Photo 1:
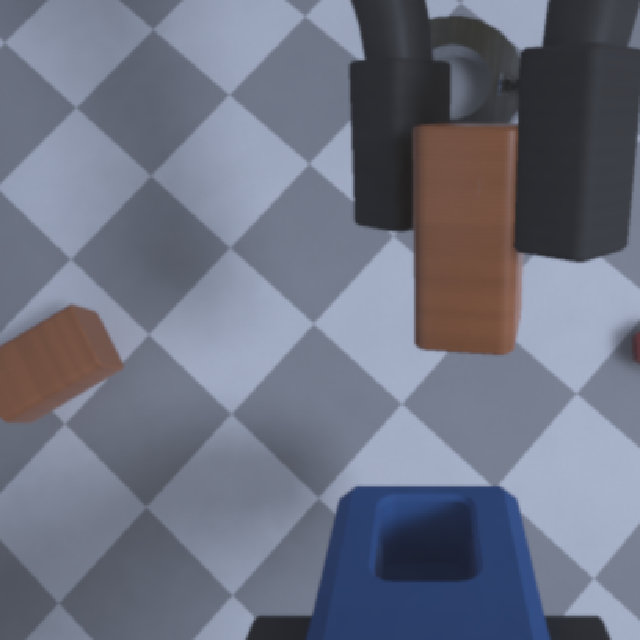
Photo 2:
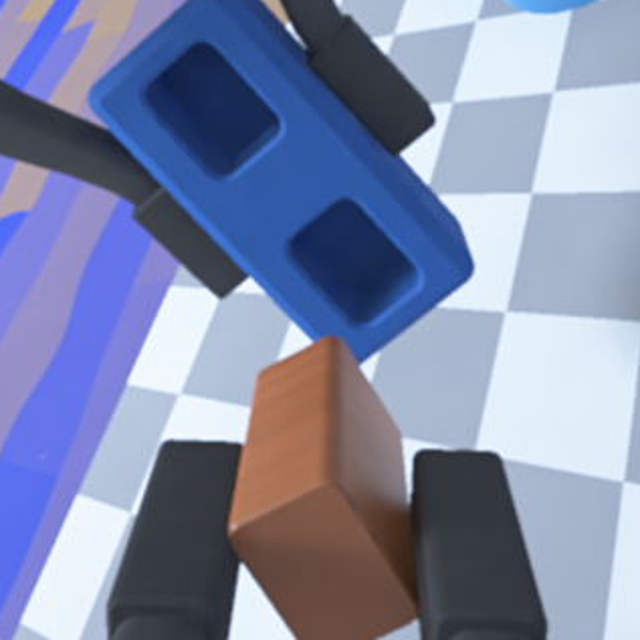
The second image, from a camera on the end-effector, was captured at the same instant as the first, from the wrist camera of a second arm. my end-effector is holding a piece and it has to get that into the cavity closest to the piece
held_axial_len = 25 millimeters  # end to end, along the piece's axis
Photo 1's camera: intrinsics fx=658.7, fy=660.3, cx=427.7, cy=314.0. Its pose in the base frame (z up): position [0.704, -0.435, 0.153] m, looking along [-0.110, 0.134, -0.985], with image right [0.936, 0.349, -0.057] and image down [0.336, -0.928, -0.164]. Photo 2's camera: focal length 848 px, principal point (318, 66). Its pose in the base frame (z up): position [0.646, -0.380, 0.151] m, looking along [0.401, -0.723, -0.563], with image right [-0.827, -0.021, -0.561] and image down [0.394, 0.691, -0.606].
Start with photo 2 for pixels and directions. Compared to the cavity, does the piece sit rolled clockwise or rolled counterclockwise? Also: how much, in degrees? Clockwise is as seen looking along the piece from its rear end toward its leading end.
Clockwise, 11.1°
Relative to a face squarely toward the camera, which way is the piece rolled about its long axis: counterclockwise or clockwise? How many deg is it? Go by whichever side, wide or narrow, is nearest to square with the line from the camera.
Counterclockwise, 31.7°
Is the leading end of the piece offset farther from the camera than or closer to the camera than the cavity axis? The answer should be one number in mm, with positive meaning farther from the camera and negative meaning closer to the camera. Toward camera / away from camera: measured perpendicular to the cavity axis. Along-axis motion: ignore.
5
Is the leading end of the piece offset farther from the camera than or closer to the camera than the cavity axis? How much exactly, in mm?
Farther, 5 mm
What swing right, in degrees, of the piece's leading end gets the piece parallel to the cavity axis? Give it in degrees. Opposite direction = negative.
0.0
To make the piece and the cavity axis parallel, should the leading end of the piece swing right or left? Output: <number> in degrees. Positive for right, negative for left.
0.0
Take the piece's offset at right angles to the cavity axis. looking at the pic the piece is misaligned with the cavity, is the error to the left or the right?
to the left
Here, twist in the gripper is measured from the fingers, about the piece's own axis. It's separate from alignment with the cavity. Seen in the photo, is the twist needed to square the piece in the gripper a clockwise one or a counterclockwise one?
It's a clockwise twist.
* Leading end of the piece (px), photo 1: (470, 331)
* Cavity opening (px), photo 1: (425, 533)
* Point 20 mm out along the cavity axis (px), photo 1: (425, 397)
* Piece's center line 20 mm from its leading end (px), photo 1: (474, 168)
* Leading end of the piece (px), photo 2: (329, 408)
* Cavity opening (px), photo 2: (354, 264)
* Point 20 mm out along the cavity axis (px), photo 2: (356, 333)
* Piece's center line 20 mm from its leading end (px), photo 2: (325, 535)
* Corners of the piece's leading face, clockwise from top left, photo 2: (249, 374), (337, 328), (408, 441), (321, 484)
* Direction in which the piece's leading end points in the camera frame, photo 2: [0.03, -0.20, 0.98]
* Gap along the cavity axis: 28 mm
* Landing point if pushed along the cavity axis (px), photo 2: (332, 294)
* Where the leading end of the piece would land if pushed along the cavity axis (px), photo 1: (466, 525)
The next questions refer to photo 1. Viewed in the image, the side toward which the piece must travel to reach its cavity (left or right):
Left
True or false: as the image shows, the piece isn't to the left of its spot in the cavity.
True
